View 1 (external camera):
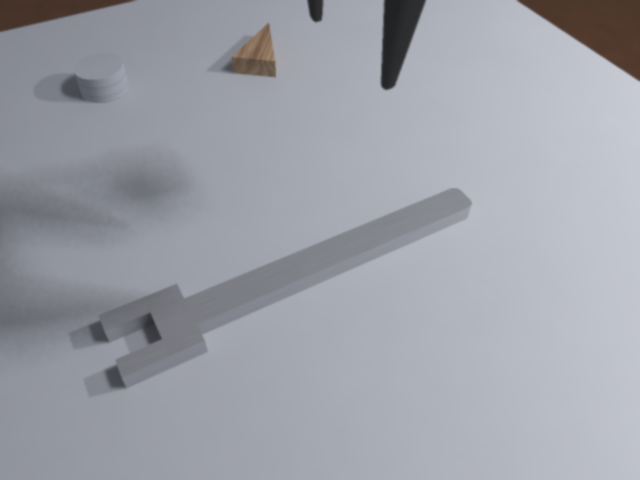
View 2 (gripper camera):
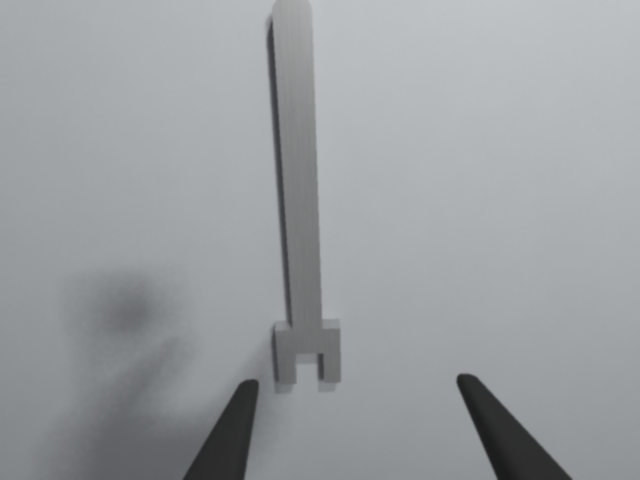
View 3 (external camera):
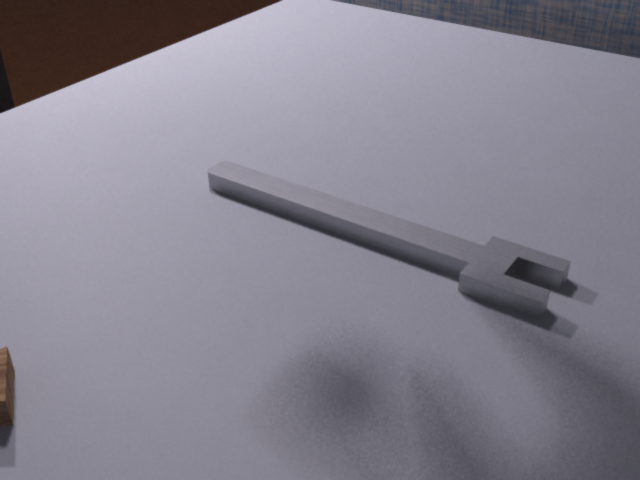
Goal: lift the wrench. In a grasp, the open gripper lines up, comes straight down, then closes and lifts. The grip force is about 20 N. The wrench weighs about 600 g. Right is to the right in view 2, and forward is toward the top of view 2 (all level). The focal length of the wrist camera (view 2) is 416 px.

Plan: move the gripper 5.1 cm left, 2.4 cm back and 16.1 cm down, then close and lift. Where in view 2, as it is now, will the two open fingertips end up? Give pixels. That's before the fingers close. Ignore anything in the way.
(213, 241) and (297, 239)

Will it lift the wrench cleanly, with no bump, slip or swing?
No

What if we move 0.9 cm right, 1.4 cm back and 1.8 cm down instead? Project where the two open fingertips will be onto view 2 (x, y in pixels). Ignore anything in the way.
(294, 379) and (459, 374)

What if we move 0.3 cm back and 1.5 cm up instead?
(252, 434) and (473, 428)

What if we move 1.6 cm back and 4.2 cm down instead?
(274, 341) and (416, 337)

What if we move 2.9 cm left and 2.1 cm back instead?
(165, 441) and (350, 436)

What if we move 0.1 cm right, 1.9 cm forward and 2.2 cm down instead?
(266, 286) and (444, 281)

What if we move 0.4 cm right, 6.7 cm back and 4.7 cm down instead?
(289, 430) and (413, 427)

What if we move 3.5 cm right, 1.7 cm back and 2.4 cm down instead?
(371, 374) and (529, 370)
